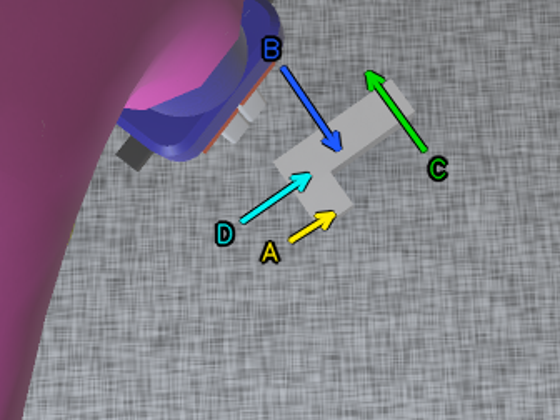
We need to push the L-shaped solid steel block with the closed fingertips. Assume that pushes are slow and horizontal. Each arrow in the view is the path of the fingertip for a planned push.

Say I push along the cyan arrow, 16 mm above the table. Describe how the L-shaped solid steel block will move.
It slides along with almost no turn.
